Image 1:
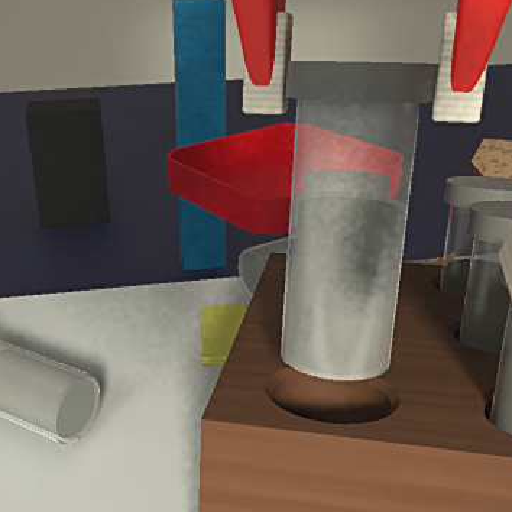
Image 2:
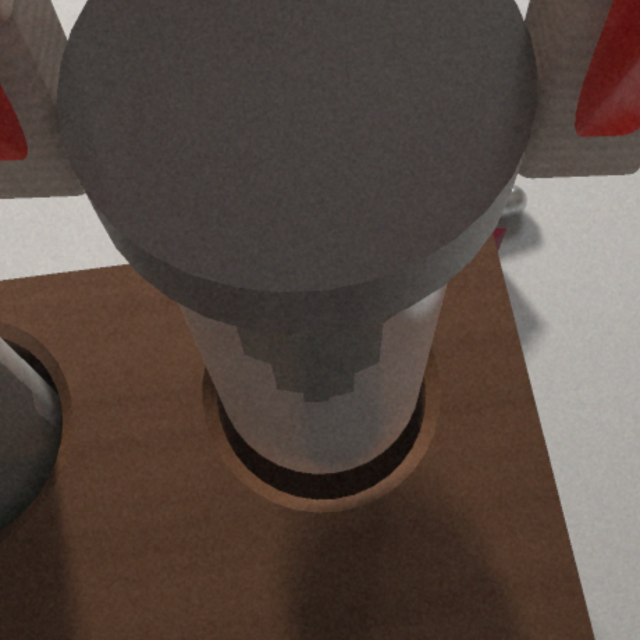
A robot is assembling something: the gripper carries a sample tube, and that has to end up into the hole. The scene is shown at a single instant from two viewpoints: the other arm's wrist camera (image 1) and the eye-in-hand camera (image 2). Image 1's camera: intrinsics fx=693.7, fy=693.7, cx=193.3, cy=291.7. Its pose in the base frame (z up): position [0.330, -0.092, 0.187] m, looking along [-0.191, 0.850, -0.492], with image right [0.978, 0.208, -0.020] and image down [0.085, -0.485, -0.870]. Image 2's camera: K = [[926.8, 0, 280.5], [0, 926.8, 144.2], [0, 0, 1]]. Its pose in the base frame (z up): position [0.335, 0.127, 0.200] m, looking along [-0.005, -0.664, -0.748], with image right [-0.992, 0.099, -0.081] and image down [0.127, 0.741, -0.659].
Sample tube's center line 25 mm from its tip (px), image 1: (342, 270)
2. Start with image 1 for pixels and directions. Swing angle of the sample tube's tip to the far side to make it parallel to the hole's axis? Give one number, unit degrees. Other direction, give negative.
0
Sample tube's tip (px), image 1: (334, 360)
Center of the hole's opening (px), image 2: (320, 385)
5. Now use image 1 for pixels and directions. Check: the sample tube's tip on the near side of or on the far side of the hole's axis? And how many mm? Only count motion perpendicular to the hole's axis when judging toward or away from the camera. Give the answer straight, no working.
0.3 mm to the far side
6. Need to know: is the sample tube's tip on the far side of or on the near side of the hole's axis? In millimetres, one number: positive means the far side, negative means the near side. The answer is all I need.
0.3
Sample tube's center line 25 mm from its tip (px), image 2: (314, 309)
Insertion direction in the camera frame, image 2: [0.06, 0.50, 0.86]
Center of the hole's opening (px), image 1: (331, 391)
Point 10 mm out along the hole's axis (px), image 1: (334, 357)
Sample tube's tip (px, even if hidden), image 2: (319, 370)
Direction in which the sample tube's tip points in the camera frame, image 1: [-0.02, 0.95, 0.31]
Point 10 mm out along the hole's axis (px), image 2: (318, 366)
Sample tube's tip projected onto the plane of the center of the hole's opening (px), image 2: (320, 387)
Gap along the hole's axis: 9.0 mm
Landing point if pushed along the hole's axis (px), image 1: (331, 390)
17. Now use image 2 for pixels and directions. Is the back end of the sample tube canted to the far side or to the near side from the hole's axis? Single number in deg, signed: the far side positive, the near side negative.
0
